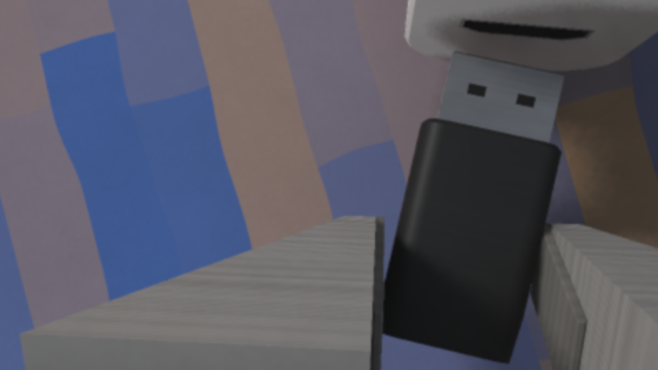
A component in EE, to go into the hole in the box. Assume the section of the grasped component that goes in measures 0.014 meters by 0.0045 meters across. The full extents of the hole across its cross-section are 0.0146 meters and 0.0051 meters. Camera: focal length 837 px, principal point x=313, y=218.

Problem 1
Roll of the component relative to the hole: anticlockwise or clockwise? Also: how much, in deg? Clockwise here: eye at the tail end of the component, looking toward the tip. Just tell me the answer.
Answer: 0°
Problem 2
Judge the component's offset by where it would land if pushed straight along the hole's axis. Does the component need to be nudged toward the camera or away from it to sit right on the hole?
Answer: Toward it
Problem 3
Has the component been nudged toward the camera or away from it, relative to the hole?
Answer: Away from it
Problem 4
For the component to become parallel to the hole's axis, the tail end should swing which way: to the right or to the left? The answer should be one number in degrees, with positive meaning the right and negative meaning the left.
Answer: 7
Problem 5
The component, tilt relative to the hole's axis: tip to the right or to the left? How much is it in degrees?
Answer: right, 7°
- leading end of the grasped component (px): x=506, y=65
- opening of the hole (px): x=523, y=30
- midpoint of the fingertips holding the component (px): x=458, y=255
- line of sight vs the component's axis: 77°
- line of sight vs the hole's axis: 76°
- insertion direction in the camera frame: [0.11, -0.99, 0.01]
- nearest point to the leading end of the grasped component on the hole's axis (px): x=520, y=57
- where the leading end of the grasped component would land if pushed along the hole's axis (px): x=508, y=39
